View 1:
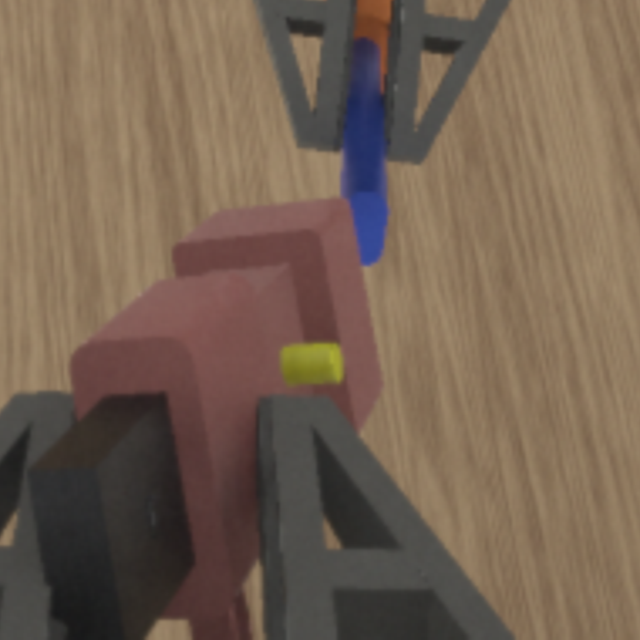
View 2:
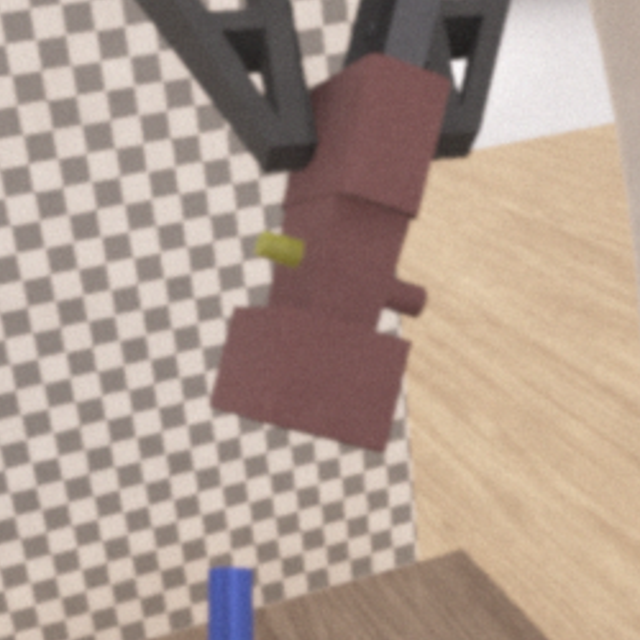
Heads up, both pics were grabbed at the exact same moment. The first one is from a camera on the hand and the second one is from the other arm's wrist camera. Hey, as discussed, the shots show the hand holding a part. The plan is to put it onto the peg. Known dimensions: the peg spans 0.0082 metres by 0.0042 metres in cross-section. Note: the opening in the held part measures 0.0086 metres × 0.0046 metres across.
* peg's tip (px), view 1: [363, 229]
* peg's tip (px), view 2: [230, 570]

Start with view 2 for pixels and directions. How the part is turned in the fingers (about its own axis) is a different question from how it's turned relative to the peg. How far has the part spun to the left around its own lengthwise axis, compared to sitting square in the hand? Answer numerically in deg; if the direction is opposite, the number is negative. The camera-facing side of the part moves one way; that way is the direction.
-12
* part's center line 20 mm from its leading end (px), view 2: [340, 231]
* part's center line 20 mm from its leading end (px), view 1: [225, 386]
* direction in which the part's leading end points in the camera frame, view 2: [-0.25, 0.96, -0.10]

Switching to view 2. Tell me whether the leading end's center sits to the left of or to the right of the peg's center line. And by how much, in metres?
0.006 m right
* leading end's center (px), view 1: [296, 299]

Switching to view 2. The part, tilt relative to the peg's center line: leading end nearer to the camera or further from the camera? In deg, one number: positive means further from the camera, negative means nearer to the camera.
13

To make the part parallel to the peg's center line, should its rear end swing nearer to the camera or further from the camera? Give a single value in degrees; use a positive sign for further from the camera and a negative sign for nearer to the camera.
13

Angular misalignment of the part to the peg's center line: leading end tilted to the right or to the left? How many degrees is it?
15° left

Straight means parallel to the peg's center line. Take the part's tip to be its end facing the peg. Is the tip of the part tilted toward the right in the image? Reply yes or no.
no
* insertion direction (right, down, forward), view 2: [0.01, 0.95, -0.32]
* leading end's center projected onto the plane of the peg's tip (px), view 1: [302, 220]
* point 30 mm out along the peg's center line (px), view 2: [228, 266]
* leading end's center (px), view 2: [291, 429]

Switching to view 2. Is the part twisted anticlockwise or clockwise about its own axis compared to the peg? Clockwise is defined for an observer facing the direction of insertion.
anticlockwise

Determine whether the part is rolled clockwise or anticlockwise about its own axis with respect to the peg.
anticlockwise
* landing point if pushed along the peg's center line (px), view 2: [295, 569]
